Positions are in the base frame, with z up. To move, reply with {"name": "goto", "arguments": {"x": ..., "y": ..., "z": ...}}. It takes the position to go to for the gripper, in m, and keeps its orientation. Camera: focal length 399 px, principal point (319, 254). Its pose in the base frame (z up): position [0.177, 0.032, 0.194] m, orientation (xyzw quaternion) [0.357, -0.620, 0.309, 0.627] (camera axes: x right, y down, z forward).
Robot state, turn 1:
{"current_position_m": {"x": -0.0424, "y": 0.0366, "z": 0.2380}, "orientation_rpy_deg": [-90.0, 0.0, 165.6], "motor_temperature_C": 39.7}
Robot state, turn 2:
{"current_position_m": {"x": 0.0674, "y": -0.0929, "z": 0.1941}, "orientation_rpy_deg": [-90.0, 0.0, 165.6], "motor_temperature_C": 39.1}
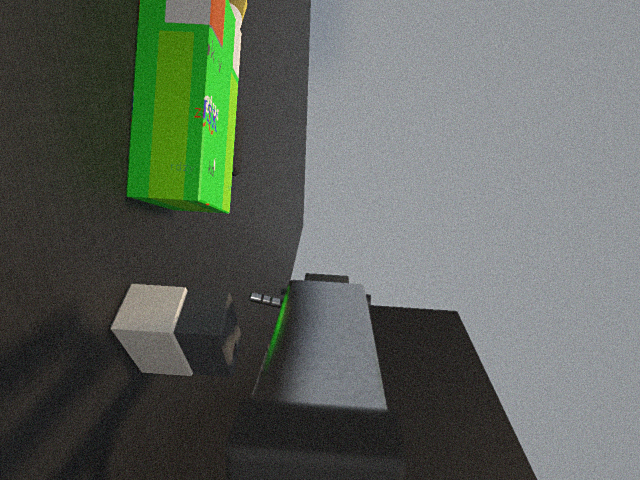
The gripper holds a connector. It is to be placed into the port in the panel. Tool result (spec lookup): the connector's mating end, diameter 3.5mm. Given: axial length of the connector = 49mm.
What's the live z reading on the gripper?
0.1941 m

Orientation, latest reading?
[-90.0, 0.0, 165.6]

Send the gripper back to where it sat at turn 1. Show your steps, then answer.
Now at {"x": 0.0674, "y": -0.0929, "z": 0.1941}
Move by {"x": -0.1098, "y": 0.1295, "z": 0.0439}
x: 0.0674 - 0.1098 = -0.0424
y: -0.0929 + 0.1295 = 0.0366
z: 0.1941 + 0.0439 = 0.2380
Answer: {"name": "goto", "arguments": {"x": -0.0424, "y": 0.0366, "z": 0.2380}}

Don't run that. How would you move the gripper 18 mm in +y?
{"name": "goto", "arguments": {"x": 0.0674, "y": -0.0749, "z": 0.1941}}
